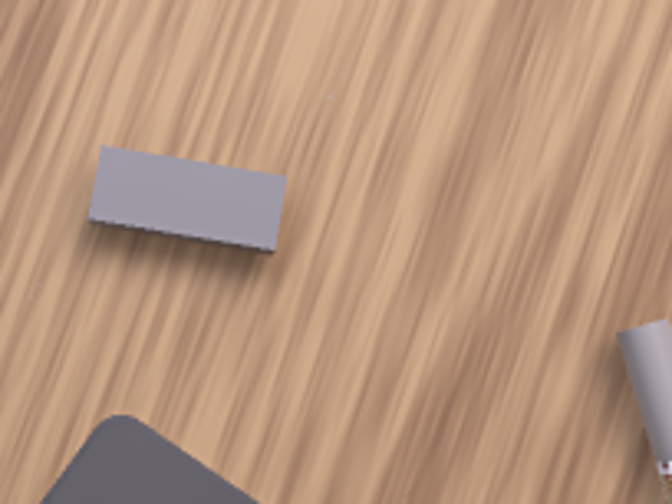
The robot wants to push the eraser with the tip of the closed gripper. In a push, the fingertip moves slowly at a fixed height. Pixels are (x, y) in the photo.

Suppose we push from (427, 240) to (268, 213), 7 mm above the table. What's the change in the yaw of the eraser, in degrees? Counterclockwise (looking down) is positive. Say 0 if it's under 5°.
0
